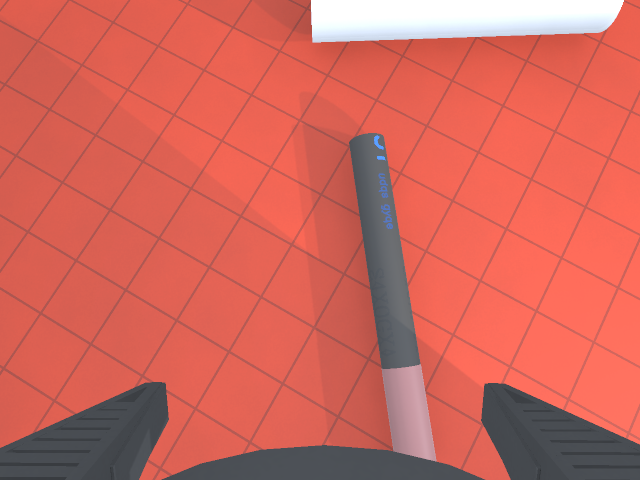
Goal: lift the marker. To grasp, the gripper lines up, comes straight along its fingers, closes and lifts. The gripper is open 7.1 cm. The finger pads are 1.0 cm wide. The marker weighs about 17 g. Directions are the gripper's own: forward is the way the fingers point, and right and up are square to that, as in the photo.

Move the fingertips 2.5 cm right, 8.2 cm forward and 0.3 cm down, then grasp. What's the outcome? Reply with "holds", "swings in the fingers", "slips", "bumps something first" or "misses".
misses

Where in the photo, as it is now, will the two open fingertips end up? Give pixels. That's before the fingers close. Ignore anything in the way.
(298, 290) and (477, 290)

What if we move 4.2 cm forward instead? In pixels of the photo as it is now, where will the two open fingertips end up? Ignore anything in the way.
(210, 325) and (438, 325)
